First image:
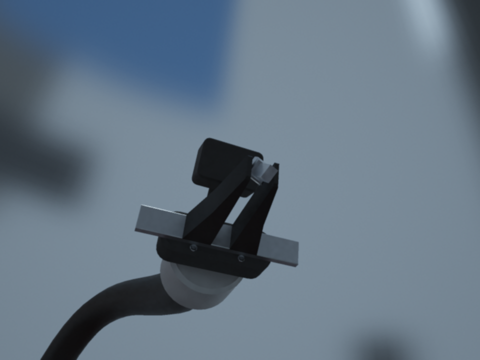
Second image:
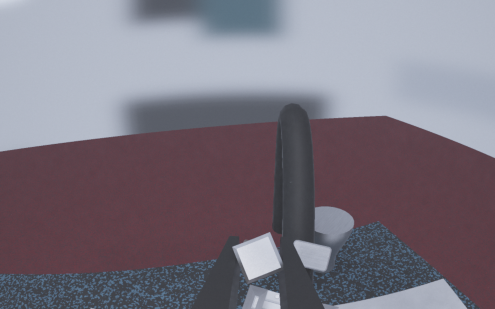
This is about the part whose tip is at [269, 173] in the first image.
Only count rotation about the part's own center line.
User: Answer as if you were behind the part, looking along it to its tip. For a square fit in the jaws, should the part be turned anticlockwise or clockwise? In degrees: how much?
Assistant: 23° clockwise
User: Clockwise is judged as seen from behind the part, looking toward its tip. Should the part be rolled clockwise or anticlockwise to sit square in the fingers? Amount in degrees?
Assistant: 23° clockwise
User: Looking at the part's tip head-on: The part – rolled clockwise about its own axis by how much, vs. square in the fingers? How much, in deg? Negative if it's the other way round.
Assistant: 23
